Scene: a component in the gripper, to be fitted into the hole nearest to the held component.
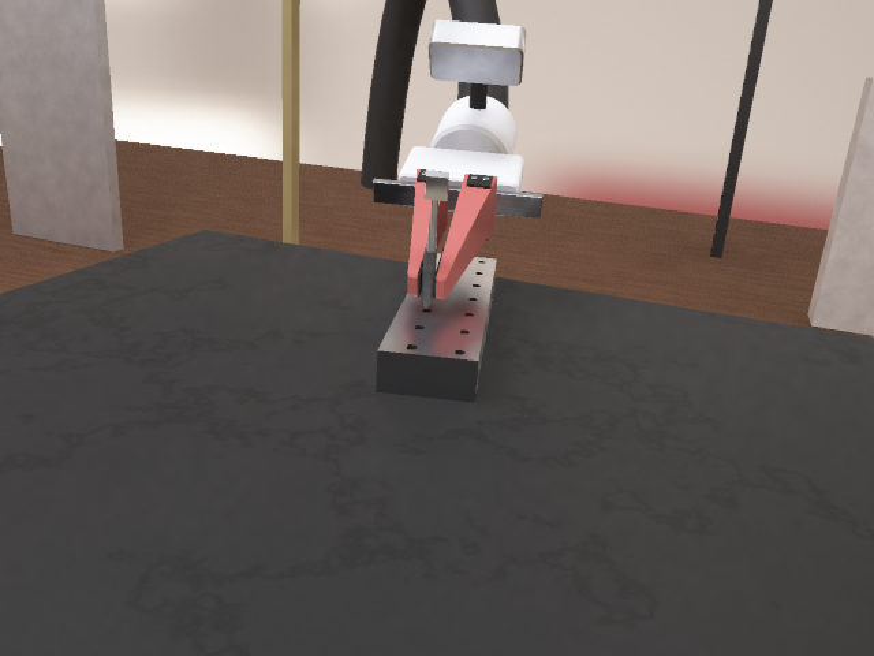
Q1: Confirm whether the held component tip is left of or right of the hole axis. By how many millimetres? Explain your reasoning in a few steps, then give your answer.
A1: Tip at (425, 307), hole at (425, 310)
Gap along the axis ≈ 2.6 mm
Pushed straight in, it lands at (425, 311)
Its miss has a component of 0.3 px left
Scale that way ≈ 1.65 px/mm
Offset = 0.3 / 1.65 = 0.2 mm
Final answer: left, 0.2 mm

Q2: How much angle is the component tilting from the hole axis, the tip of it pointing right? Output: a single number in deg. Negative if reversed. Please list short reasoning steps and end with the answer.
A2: Tip at (425, 307)
50 mm back along its center line: (432, 226)
If it were straight, that would be at (431, 226)
The difference has a component of 1.9 px right
At about 1.72 px/mm, that's 1.9 / 1.72 = 1.1 mm
Its top leans asin(1.1 / 50) = 1° that way, so its tip points left
Final answer: -1

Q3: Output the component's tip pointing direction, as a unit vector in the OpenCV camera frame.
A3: [-0.09, 0.92, 0.38]

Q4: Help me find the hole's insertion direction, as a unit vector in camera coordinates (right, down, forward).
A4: [-0.07, 0.94, 0.35]

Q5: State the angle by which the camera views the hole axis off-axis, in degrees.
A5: 71°
